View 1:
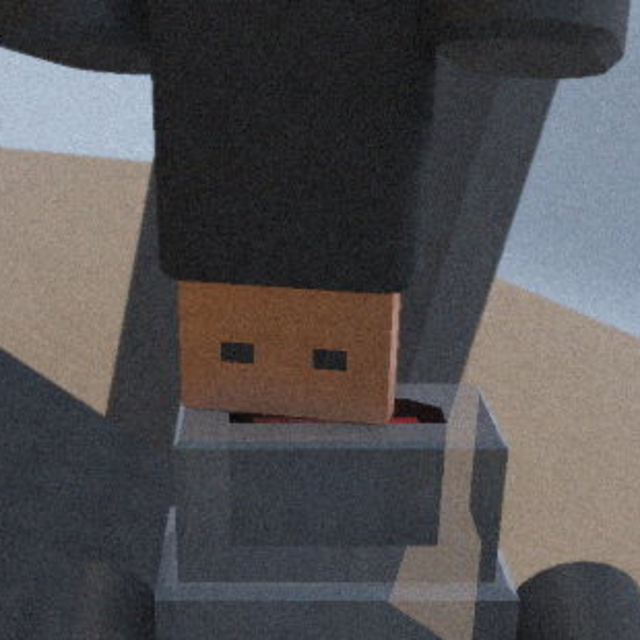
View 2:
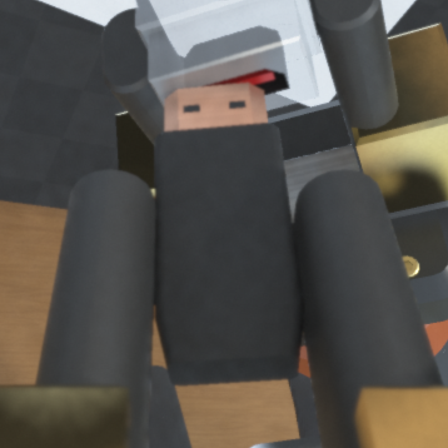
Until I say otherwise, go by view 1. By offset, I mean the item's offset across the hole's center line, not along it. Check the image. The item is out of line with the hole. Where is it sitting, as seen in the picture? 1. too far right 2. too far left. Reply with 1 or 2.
2

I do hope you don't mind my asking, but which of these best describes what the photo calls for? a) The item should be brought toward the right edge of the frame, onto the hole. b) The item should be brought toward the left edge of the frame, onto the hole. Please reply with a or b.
a

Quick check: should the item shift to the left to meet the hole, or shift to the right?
It should shift to the right.

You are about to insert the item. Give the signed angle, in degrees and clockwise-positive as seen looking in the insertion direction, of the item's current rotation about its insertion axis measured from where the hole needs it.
+15°

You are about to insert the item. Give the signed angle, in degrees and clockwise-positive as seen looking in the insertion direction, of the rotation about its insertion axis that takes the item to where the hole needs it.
-15°

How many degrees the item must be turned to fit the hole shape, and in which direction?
15° counterclockwise
